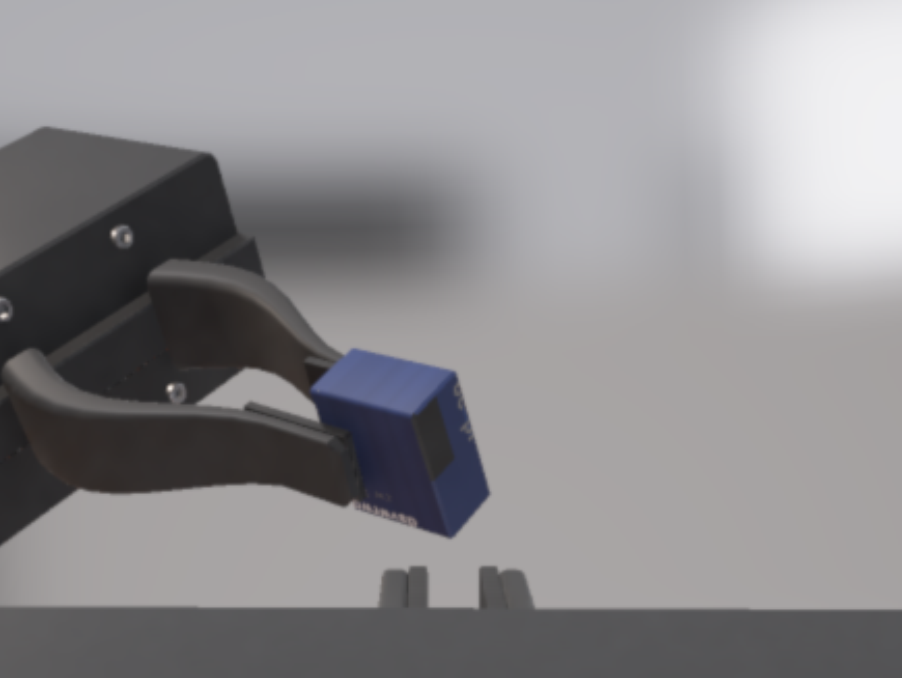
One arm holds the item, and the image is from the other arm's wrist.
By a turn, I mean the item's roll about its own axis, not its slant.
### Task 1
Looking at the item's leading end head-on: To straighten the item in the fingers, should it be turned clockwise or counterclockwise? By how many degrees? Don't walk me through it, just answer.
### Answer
Clockwise, 7°
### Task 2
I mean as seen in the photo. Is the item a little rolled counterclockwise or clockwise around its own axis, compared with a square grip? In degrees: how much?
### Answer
Counterclockwise, 7°
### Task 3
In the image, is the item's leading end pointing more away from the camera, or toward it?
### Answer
Toward
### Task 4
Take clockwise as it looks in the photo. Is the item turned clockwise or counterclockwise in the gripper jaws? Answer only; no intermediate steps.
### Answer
Counterclockwise
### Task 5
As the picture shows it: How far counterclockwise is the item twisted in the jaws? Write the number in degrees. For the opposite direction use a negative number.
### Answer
7
